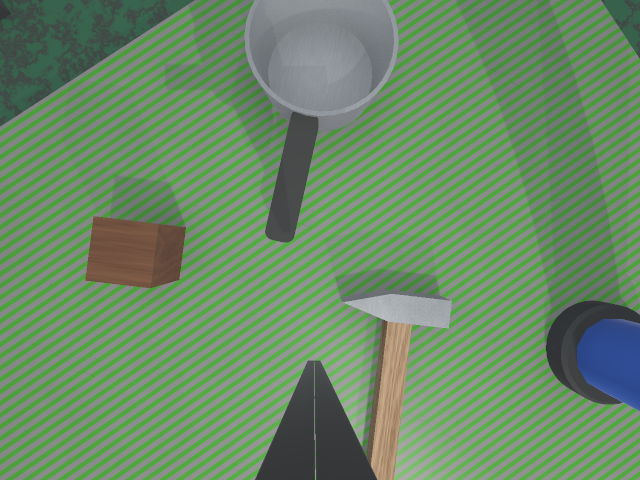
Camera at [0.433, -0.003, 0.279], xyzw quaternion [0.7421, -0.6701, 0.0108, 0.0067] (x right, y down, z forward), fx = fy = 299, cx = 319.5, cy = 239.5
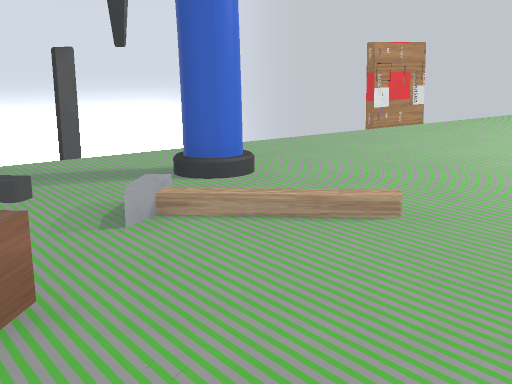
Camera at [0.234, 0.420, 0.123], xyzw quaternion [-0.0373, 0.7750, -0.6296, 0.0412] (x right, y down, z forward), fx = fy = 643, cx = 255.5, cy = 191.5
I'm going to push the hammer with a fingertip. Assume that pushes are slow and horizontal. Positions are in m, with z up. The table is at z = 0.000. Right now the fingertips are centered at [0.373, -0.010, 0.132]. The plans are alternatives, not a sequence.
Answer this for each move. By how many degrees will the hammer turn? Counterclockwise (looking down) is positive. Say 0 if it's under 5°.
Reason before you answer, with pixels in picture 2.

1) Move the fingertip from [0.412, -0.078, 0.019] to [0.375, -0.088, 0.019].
Center of mass: [162, 197]
Path: [108, 191] to [155, 188]
Looking along the push, its line passes 0.001 m left of the center of mass.
That leaves almost no lever to turn it.
Answer: 0

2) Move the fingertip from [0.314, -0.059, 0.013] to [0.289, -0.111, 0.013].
Center of mass: [162, 197]
Path: [223, 204] to [261, 190]
Looking along the push, its line passes 0.063 m right of the center of mass.
Pushing on the right turns it counterclockwise.
Answer: 24
